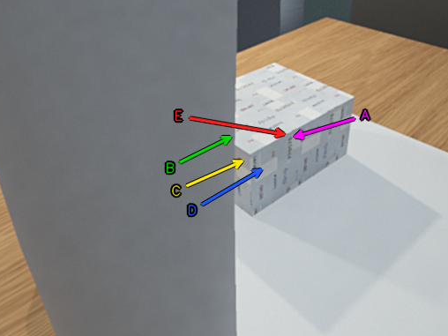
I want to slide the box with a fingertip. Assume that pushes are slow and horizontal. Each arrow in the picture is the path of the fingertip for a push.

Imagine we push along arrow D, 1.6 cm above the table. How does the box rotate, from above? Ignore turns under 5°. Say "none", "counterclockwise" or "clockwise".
counterclockwise
